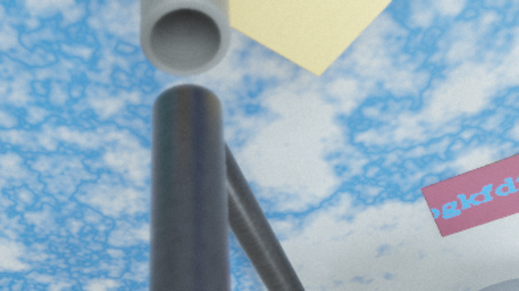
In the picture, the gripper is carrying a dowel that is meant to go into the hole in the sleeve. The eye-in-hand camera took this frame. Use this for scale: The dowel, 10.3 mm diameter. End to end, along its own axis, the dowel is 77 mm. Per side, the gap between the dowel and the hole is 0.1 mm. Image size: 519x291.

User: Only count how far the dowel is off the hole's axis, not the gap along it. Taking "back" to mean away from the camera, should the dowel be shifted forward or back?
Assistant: forward
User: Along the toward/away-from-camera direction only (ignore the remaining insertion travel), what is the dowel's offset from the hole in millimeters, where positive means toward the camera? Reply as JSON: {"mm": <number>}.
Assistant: {"mm": -4.1}
